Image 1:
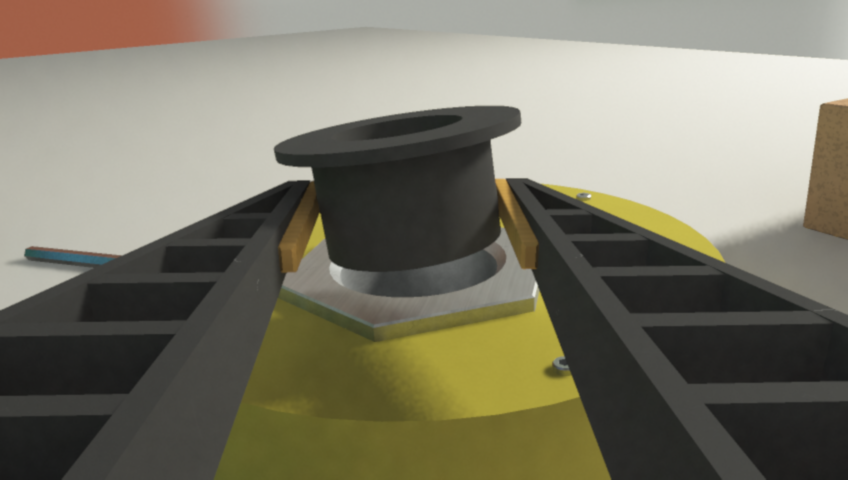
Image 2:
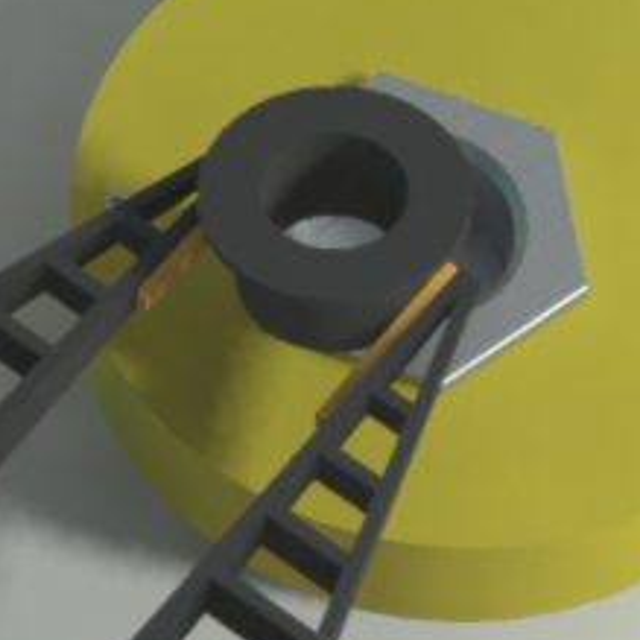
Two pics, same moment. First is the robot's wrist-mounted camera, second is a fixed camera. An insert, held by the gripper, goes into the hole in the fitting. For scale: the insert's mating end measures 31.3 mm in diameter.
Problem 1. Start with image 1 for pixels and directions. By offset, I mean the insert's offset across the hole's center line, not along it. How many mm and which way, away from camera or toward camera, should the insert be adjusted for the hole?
21.9 mm away from the camera.
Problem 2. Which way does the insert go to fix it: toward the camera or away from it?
Away from the camera, 21.9 mm.
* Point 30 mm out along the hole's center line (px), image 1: (407, 122)
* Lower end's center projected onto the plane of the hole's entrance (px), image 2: (331, 314)
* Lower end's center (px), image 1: (414, 240)
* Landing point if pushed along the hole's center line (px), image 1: (419, 303)
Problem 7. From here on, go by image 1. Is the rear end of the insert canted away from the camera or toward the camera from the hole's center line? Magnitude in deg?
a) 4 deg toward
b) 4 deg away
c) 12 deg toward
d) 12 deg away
b
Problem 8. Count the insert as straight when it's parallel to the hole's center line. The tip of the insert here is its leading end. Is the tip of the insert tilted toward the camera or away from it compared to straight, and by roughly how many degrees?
Toward the camera, 4°
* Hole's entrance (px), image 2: (410, 223)
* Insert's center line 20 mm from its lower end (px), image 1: (397, 130)
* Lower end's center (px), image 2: (333, 272)
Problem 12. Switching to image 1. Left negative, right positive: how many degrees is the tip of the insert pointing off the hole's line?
4°
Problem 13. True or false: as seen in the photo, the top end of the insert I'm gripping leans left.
True
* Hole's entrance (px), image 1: (417, 259)
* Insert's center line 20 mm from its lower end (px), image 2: (334, 192)
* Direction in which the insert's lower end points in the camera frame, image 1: [0.14, 0.95, 0.29]
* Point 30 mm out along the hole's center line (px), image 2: (420, 118)
